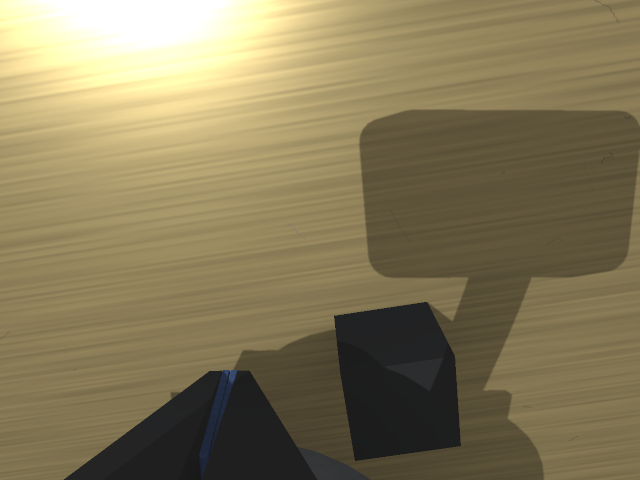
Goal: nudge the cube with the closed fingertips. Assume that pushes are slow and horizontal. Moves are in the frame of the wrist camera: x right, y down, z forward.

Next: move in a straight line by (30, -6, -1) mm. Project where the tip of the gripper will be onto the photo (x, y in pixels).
(352, 363)

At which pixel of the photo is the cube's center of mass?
(393, 376)

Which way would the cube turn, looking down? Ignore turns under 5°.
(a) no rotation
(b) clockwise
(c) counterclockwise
b
